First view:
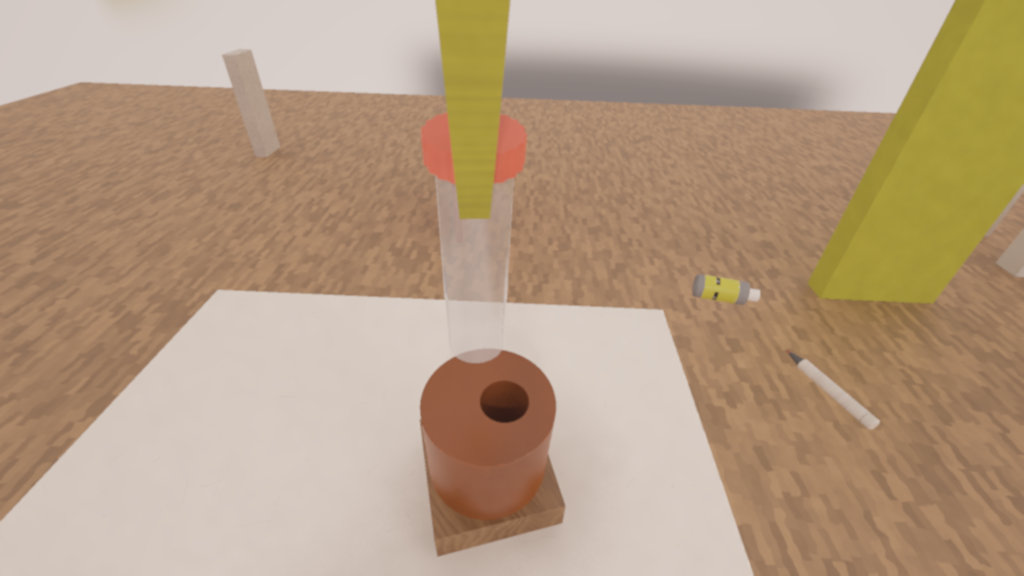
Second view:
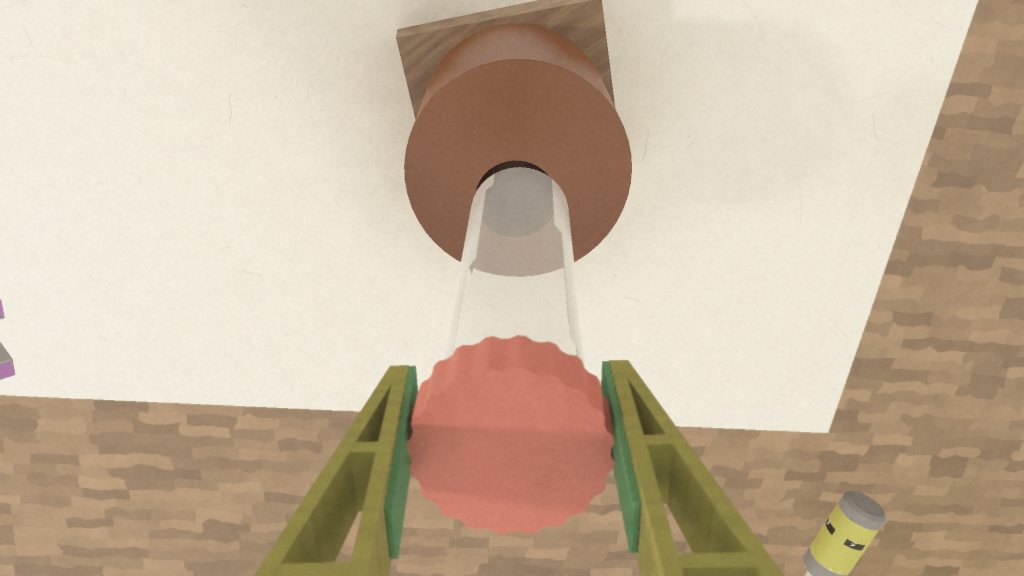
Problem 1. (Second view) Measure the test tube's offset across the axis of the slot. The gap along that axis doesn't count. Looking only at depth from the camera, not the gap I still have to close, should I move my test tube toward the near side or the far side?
Toward the far side.
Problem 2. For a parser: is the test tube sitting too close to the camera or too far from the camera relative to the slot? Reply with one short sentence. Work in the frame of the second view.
It is too close to the camera.
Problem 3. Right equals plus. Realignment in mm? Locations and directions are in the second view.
-1.2 mm
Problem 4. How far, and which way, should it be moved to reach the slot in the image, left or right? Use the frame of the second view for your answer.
1.2 mm left
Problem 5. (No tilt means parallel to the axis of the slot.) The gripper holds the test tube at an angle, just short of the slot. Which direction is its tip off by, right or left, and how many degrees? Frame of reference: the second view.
Right, 2 degrees
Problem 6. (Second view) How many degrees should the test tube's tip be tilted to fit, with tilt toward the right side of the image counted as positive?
-2°
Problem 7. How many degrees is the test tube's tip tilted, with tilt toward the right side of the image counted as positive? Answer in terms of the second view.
2°
